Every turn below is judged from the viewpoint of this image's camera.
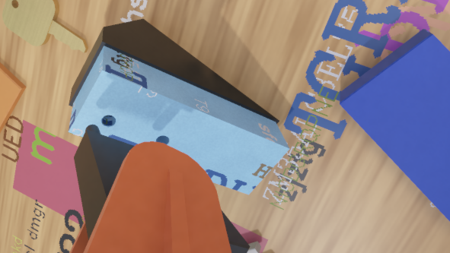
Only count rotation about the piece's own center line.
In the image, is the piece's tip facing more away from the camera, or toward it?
Away
